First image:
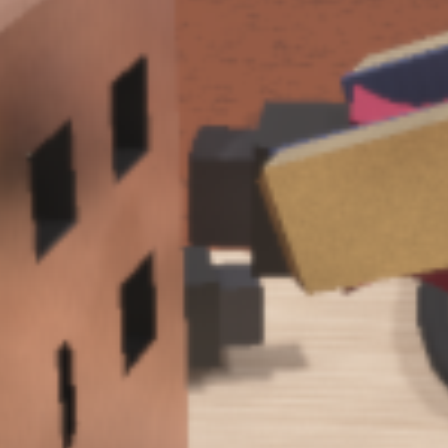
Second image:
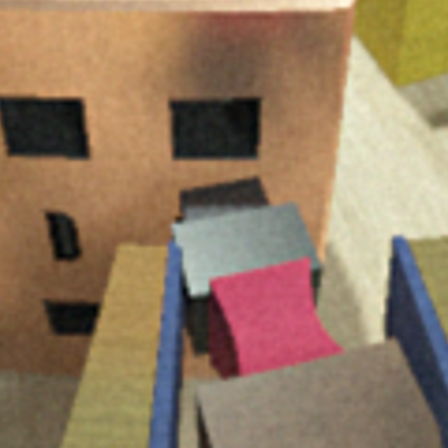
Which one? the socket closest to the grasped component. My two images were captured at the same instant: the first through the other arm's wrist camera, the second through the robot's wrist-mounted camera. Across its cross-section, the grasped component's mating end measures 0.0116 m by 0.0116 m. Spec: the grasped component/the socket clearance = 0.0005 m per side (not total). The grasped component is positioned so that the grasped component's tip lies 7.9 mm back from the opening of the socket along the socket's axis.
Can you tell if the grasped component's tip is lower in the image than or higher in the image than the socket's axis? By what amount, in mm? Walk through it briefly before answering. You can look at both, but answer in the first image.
Tip at (192, 185), socket at (130, 118)
Gap along the axis ≈ 7.9 mm
Pushed straight in, it lands at (133, 180)
Its miss has a component of 60.8 px down in the image
Scale that way ≈ 8.05 px/mm
Offset = 60.8 / 8.05 = 7.6 mm
=> Lower, 7.6 mm

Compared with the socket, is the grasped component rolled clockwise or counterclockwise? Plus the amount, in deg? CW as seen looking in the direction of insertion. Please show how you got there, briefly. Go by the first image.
Across its tip, its midline runs from (192, 143) to (192, 226)
Matched to the socket, that would run from (192, 143) to (192, 226)
So it's rolled about 0°
=> 0 deg

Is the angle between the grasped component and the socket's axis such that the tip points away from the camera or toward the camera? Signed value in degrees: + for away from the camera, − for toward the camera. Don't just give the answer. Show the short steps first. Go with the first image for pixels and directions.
If it were straight, the grasped component would be seen about 72° from end-on
It's seen about 84° from end-on
Its back end leans 84 - 72 = 12° away from the camera, so its tip points toward the camera
=> -12

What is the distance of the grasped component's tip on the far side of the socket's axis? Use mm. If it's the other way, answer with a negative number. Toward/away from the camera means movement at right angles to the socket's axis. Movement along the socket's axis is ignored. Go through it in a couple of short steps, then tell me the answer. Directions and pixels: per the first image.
The first image: tip at (192, 185), socket at (130, 118)
The second image: tip at (218, 206), socket at (215, 130)
Let g be the gap along the axis, d the offset away from the first image's camera, and s the offset downward in the first image
s ≈ 7.6 mm
In the first image it looks 8.5 mm out along the axis: 0.94 g + 0.35 d - 0.01 s = 8.5
In the second image it looks 0.1 mm across the axis (right is positive): 0.92 d - 0.38 s = 0.1
Solving: g = 7.9 mm, d = 3.2 mm
=> 3.2
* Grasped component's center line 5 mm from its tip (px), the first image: (231, 186)
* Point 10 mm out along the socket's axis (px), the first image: (205, 124)
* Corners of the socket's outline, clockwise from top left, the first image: (109, 86), (145, 54), (149, 149), (114, 184)
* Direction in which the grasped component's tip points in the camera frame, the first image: [-0.99, -0.06, 0.15]
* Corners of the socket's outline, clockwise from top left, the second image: (171, 100), (259, 98), (257, 158), (173, 159)
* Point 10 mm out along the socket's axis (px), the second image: (217, 180)
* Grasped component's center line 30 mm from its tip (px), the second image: (278, 379)
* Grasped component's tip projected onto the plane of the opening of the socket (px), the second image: (217, 167)

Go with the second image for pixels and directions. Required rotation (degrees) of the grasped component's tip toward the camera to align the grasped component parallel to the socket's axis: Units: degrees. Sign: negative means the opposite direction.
-2
